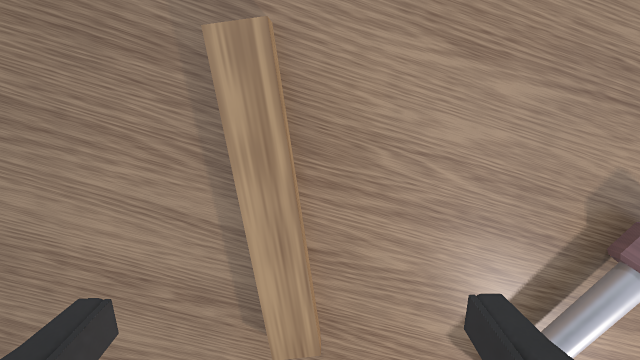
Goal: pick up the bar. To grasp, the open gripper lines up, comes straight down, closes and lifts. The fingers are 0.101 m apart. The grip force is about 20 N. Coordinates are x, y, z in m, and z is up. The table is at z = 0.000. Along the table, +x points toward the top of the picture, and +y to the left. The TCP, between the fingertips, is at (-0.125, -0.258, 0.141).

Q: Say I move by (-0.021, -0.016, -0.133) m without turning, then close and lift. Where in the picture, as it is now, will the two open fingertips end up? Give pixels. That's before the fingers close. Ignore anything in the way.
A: (256, 209) and (402, 208)

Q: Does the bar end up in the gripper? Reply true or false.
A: false

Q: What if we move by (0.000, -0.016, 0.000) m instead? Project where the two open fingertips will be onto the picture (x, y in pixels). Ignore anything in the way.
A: (171, 315) and (519, 310)

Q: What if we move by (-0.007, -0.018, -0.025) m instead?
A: (207, 285) and (482, 282)
